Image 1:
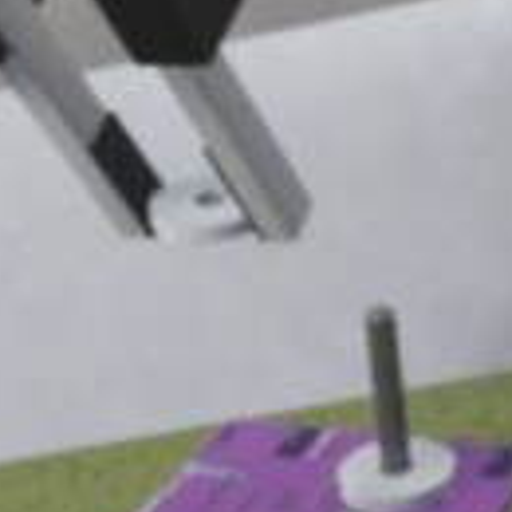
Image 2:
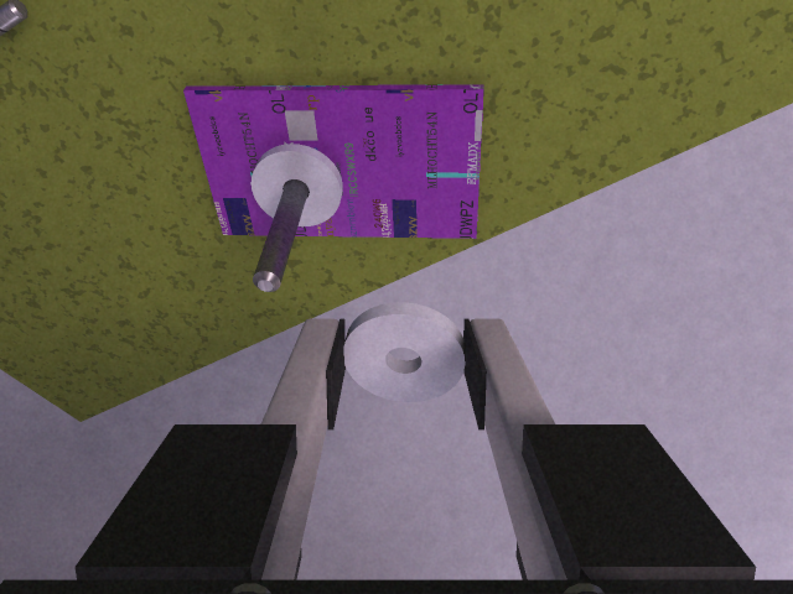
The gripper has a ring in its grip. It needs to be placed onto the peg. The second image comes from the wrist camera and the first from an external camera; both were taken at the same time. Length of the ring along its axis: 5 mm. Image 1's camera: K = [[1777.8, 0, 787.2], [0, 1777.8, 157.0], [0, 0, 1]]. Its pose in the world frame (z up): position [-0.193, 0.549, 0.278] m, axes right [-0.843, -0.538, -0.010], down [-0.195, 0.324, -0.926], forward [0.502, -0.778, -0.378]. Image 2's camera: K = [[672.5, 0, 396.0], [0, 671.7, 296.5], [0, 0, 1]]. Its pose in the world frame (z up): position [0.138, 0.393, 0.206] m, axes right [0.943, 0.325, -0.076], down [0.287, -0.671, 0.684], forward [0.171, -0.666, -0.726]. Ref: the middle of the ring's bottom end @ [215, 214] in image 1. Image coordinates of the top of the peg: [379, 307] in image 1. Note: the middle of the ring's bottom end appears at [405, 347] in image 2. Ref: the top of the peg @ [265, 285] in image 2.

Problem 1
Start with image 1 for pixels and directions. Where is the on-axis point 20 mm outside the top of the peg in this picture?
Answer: [371, 240]

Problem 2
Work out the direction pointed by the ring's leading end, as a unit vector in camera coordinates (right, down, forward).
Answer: [0.00, 0.90, 0.44]

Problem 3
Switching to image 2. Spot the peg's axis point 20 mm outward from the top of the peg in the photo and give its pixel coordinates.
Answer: [249, 333]

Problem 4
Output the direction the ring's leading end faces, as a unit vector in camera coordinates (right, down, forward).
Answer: [0.10, -0.63, 0.77]

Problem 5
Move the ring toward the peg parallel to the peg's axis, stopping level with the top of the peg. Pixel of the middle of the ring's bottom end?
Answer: [410, 285]

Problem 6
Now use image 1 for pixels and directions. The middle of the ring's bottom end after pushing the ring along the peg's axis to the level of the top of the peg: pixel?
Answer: [226, 296]

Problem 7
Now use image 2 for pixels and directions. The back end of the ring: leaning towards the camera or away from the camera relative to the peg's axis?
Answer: Towards

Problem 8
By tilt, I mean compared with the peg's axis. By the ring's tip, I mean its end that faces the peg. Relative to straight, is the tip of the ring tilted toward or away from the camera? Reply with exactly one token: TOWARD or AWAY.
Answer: AWAY

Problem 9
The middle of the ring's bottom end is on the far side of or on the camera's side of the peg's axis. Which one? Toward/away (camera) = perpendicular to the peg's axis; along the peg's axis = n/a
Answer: Camera's side

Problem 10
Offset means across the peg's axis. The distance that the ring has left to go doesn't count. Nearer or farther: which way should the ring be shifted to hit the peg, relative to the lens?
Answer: Farther

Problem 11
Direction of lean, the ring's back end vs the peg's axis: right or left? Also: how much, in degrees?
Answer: Left, 2°

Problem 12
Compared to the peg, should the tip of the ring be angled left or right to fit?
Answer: Left.

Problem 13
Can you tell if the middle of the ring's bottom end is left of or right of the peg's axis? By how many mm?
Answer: Right, 42 mm

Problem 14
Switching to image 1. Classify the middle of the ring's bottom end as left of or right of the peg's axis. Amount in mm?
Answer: Left, 39 mm
